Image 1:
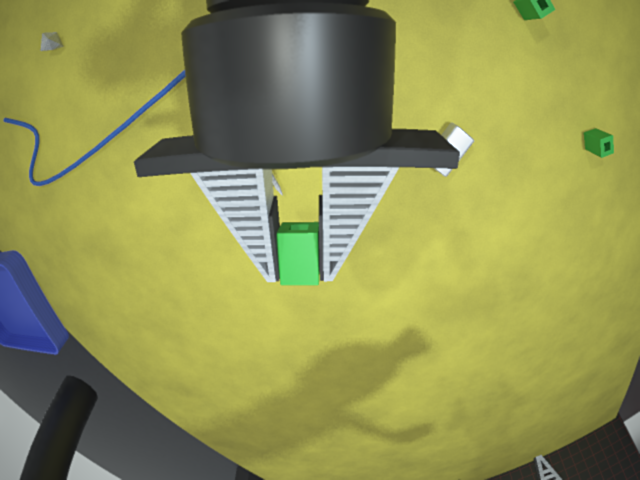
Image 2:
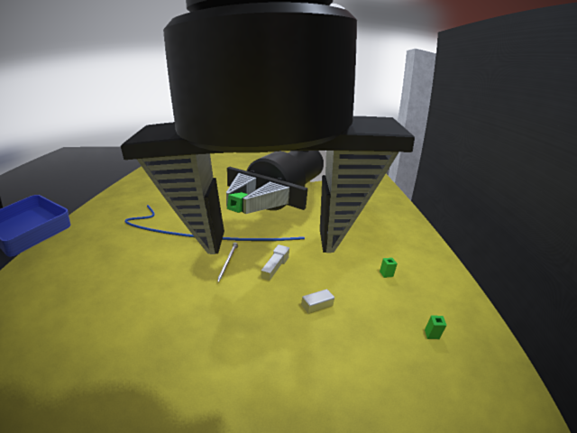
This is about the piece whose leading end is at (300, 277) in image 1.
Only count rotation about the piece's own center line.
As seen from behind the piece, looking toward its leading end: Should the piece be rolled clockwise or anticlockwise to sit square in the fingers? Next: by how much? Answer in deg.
Anticlockwise, 2 degrees
